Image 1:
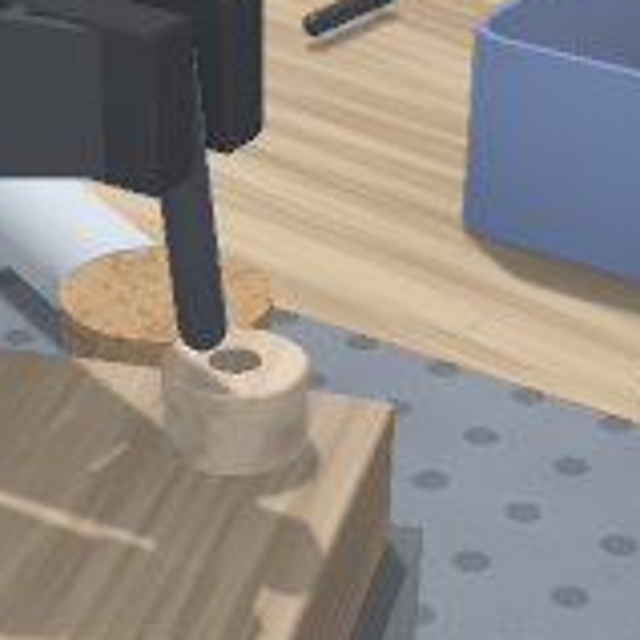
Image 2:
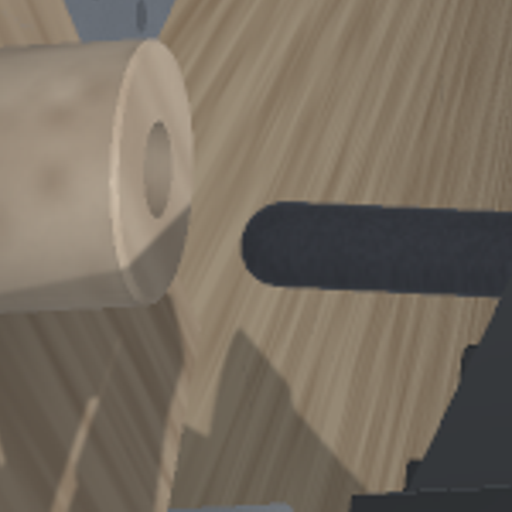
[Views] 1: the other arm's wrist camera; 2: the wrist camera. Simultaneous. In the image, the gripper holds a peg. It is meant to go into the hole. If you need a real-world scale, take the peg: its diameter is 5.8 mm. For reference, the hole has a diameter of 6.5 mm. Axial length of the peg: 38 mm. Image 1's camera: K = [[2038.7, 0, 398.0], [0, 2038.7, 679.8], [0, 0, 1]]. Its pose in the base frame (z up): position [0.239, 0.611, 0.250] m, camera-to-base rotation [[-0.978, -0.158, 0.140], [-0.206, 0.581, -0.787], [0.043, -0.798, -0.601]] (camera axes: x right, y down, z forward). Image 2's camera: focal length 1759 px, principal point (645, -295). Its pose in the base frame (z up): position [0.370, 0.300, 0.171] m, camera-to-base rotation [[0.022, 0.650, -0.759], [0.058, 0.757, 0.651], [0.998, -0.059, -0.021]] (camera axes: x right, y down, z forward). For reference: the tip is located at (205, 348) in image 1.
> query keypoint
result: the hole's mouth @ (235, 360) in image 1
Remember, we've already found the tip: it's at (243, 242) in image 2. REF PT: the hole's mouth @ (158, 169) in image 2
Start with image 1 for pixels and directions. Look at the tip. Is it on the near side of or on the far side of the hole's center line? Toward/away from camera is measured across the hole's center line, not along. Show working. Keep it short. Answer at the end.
Image 1: tip at (205, 348), hole at (235, 360)
Image 2: tip at (243, 242), hole at (158, 169)
Let g be the gap along the axis, d the offset away from image 1's camera, and s the offset to the right in image 1
s ≈ -3.5 mm
In image 1 it looks 1.4 mm out along the axis: 0.88 g + 0.47 d = 1.4
In image 2 it looks 5.8 mm out along the axis: 0.96 g - 0.28 d + 0.1 s = 5.8
Solving: g = 4.7 mm, d = -5.8 mm
Answer: Near side
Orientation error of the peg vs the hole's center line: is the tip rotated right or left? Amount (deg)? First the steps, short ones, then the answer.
Tip at (205, 348)
10 mm back along its center line: (194, 269)
If it were straight, that would be at (204, 269)
The difference has a component of 9.0 px left
At about 8.89 px/mm, that's 9.0 / 8.89 = 1.0 mm
Its tail end leans asin(1.0 / 10) = 6° that way, so its tip points right
Answer: Right, 6°
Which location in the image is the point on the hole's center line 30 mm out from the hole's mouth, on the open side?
(234, 119)
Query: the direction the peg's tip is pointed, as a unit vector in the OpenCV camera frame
[0.06, 0.80, 0.60]
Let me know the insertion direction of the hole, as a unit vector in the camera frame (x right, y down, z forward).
[-0.04, 0.80, 0.60]
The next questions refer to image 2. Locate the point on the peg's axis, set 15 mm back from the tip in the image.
(453, 252)
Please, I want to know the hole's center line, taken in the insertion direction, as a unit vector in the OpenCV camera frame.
[-1.00, 0.06, 0.02]
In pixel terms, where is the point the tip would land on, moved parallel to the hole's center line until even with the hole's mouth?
(176, 245)
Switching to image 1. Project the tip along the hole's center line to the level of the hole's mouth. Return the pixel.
(205, 384)
